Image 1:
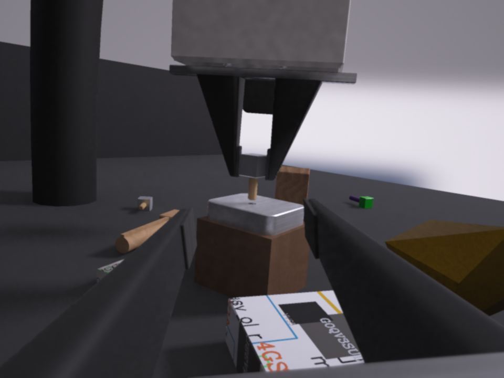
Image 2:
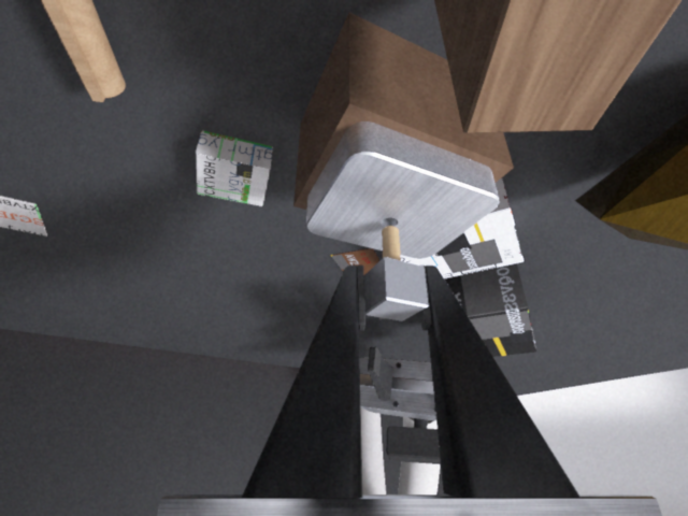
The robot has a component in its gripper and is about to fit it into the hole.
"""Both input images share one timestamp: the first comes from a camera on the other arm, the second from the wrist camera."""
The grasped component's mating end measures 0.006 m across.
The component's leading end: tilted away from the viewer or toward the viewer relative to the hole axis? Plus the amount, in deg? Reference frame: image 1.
0°
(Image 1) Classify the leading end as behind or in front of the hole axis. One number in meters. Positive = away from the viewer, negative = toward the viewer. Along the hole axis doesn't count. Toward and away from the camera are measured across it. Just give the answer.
0.0001
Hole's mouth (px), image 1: [251, 203]
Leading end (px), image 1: [252, 199]
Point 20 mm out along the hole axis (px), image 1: [253, 174]
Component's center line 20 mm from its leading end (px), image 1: [253, 170]
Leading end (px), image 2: [390, 229]
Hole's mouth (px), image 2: [389, 222]
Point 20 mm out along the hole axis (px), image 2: [392, 272]
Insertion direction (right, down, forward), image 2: [0.00, -0.87, 0.49]
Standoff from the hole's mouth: 0.0027 m
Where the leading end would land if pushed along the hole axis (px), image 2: [389, 222]
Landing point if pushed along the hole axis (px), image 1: [251, 203]
